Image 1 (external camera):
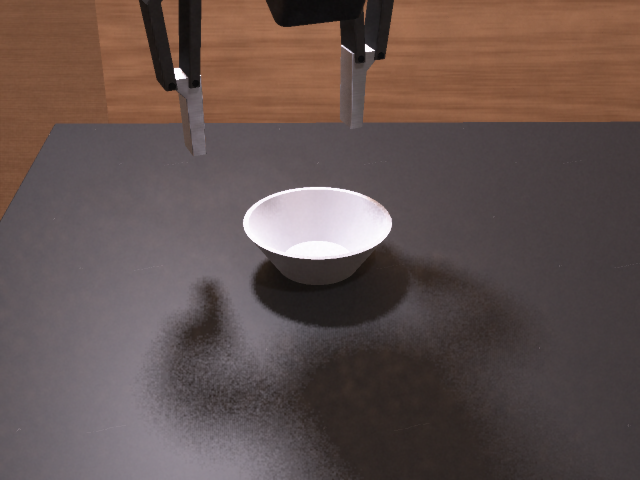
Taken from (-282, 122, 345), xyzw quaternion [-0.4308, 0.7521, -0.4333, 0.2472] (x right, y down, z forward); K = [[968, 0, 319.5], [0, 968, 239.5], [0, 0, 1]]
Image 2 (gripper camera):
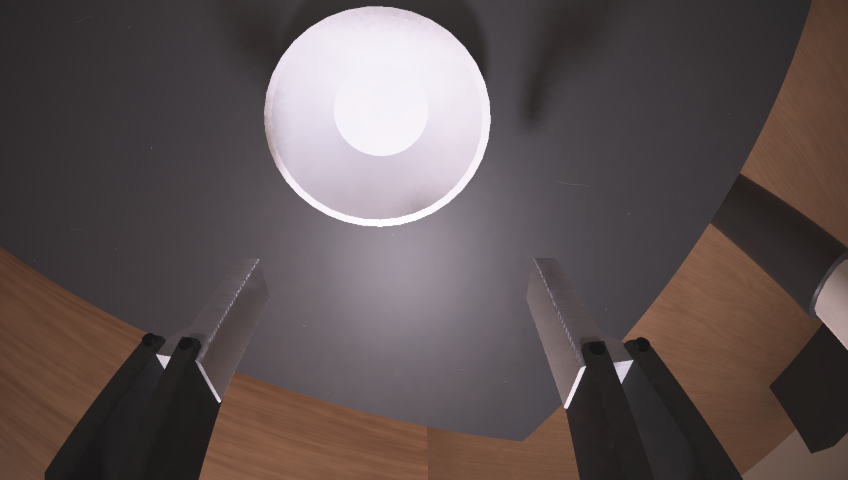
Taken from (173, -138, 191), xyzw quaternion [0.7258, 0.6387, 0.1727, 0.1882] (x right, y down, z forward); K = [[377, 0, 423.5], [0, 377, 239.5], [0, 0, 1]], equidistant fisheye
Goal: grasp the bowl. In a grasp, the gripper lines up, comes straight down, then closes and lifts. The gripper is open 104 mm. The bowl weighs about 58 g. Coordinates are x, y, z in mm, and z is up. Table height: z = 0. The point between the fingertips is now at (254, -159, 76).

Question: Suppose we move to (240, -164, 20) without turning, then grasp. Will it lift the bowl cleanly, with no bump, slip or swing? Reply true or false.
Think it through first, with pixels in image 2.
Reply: Open fingertips: (285, 193) and (491, 190)
Their height above the table: 20 mm
Way in: clear.
The fingers overlap it by 14 mm from their tips.
They meet a corner or a slope.
That's too steep for friction to hold.
Answer: false
